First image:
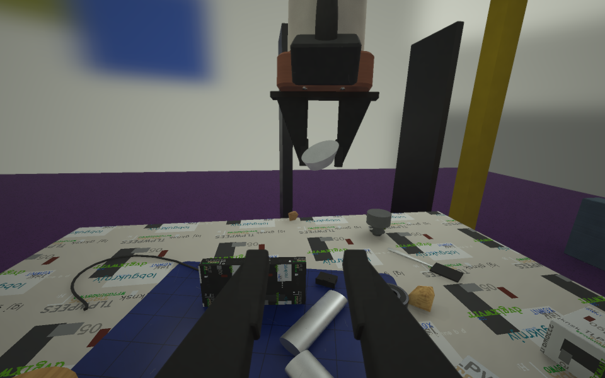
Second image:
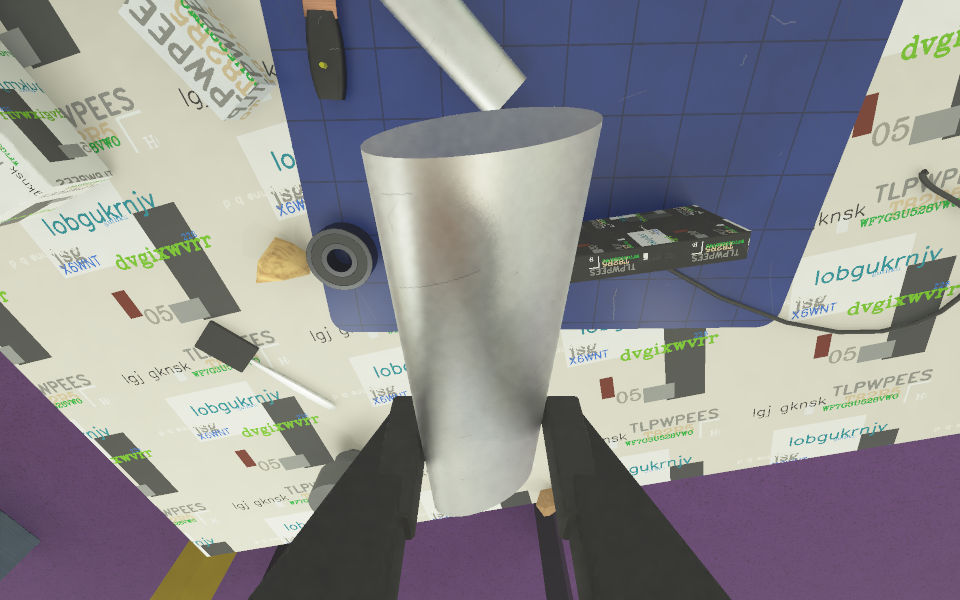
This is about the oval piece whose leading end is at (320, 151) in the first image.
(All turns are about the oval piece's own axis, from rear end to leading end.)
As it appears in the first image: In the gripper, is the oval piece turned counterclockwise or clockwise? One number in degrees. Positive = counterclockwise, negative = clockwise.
+26

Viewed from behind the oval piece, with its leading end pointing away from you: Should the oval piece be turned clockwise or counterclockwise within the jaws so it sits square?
Counterclockwise
